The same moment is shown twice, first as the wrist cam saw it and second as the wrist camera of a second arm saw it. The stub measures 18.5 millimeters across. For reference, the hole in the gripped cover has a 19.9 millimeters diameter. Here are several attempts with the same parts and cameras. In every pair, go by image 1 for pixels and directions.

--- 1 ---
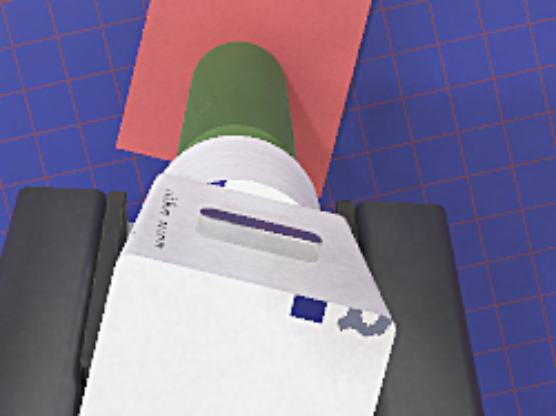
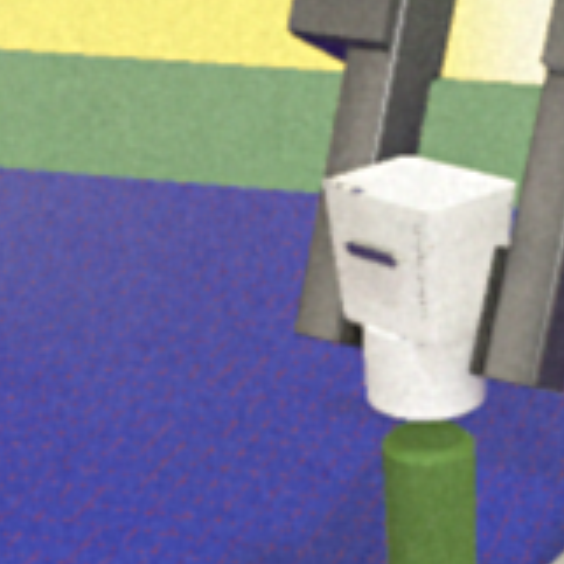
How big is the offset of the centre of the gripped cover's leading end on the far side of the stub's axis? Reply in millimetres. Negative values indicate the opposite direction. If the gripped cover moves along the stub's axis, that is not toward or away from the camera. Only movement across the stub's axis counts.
0.0
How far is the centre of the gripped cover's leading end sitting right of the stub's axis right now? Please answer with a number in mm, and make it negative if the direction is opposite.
0.0
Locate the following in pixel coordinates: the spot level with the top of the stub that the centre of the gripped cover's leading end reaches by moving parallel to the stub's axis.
(235, 193)

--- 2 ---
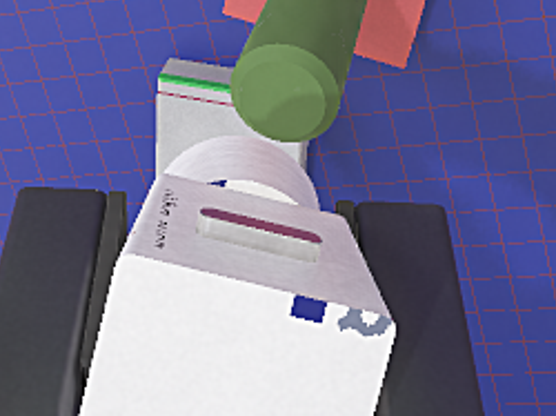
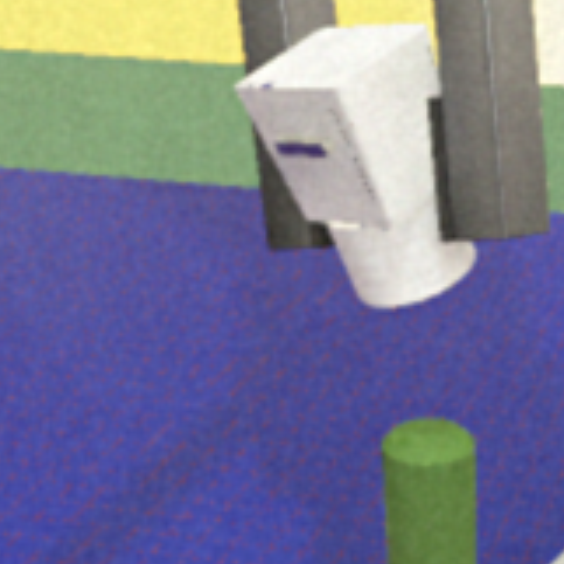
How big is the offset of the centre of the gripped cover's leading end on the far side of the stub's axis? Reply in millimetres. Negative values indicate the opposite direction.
-1.7
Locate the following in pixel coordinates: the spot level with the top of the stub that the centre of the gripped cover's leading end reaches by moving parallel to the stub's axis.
(282, 90)

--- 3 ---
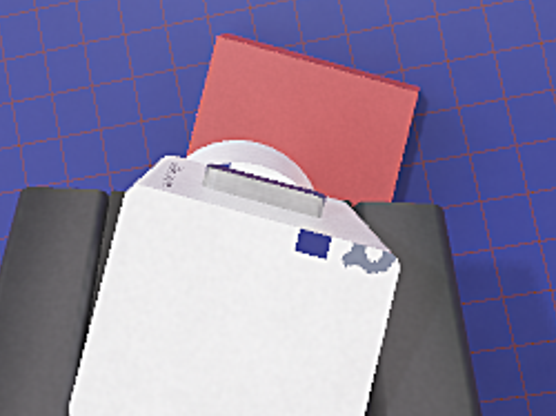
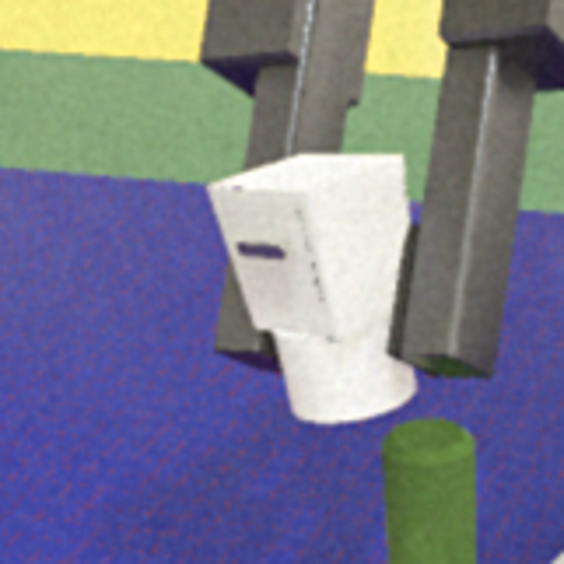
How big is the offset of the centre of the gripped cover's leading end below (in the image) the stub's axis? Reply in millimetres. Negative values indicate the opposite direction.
-16.9
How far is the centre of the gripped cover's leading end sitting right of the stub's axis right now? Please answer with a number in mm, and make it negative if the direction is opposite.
+5.5
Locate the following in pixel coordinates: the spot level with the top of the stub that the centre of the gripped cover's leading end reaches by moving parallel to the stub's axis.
(254, 203)

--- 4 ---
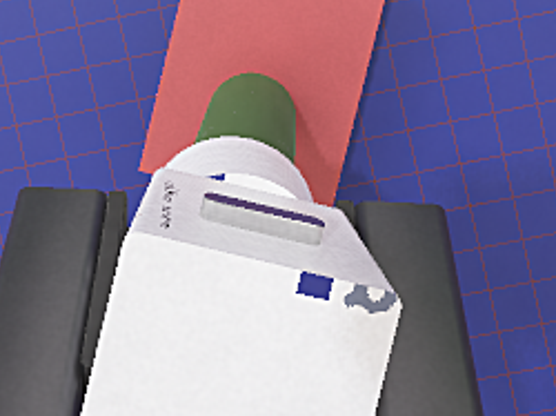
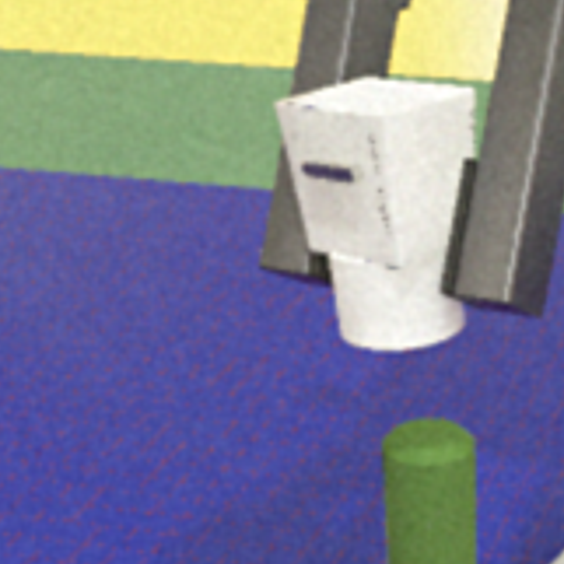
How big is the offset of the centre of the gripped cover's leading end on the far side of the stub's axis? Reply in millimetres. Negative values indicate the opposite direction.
-6.0
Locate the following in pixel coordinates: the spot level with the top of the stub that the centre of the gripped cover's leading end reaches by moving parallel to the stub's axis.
(241, 164)

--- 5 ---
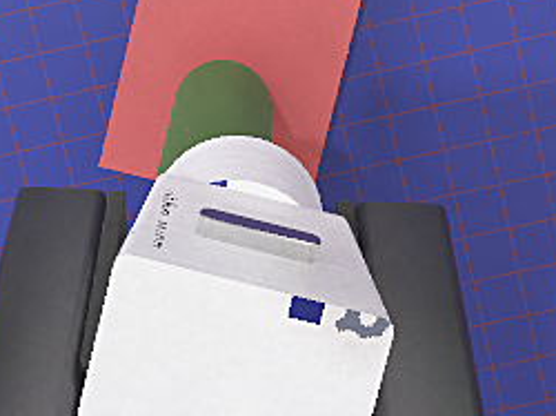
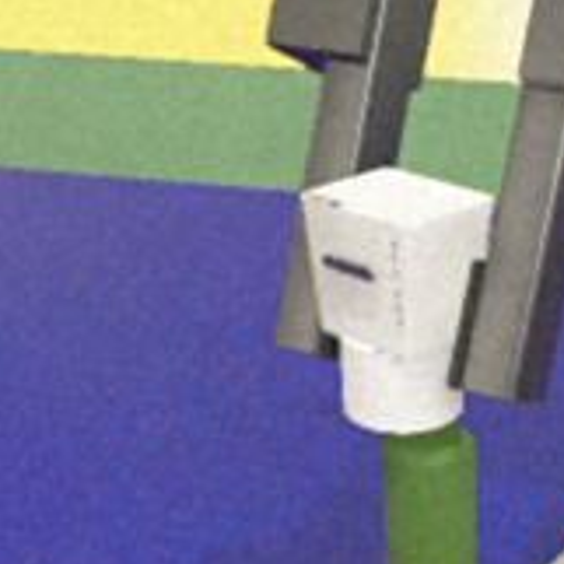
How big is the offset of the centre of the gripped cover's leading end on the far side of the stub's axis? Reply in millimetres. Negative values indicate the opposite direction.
-3.2
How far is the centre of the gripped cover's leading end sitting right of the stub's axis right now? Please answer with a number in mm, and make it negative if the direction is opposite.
+3.2
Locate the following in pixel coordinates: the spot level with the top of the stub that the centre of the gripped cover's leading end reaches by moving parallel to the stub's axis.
(237, 198)

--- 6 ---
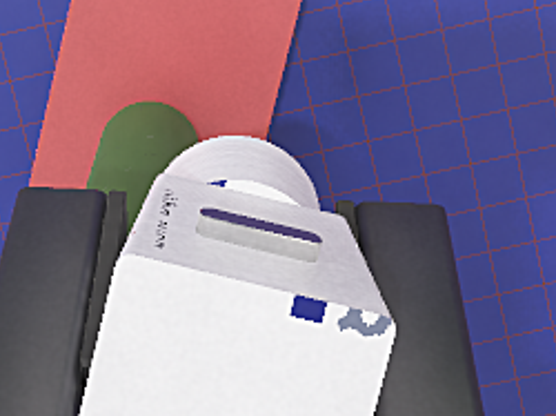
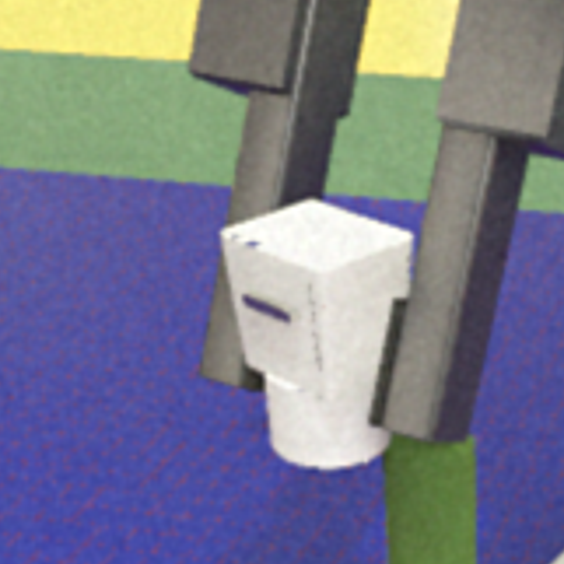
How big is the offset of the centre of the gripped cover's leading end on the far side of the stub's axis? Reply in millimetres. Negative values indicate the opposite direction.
-12.4
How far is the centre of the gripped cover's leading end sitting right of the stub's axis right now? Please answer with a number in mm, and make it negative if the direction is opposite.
+14.0
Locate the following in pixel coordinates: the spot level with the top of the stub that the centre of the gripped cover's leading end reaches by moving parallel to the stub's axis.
(234, 215)
